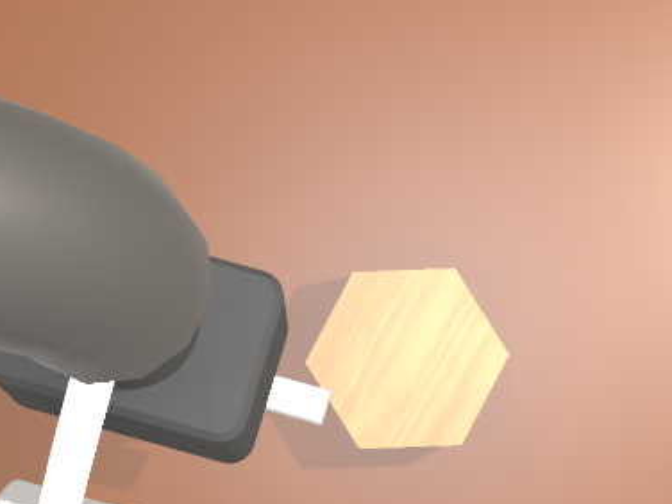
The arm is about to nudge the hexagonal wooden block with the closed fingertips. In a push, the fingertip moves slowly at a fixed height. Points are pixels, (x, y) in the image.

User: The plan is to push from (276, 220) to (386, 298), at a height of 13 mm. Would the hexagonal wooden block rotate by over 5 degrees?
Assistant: Yes
